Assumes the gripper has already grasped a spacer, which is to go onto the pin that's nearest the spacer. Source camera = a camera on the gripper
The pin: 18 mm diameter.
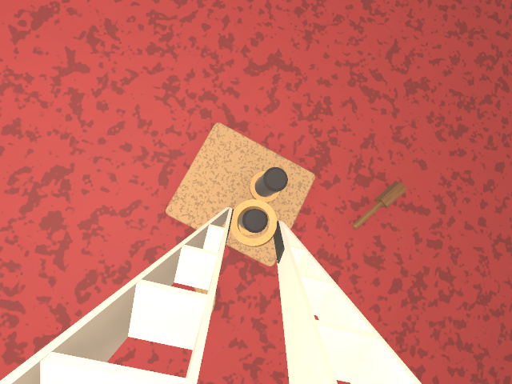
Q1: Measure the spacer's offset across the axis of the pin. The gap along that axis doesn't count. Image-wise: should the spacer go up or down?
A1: Up
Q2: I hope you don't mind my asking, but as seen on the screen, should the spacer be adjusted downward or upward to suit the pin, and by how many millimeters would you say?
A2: Upward, 2 mm
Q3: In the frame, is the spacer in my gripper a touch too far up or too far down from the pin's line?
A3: down
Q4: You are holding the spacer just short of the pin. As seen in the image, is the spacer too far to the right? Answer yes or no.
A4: No
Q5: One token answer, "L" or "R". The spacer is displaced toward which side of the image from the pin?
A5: L
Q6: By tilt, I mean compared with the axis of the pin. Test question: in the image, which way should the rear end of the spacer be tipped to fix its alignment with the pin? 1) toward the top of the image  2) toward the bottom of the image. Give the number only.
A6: 2
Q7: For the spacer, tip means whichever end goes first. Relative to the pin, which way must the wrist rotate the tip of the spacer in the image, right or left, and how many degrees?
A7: Left, 12 degrees
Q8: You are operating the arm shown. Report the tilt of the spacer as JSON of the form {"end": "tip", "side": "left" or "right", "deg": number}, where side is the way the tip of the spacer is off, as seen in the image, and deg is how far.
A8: {"end": "tip", "side": "right", "deg": 12}
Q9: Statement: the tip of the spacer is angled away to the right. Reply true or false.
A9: true
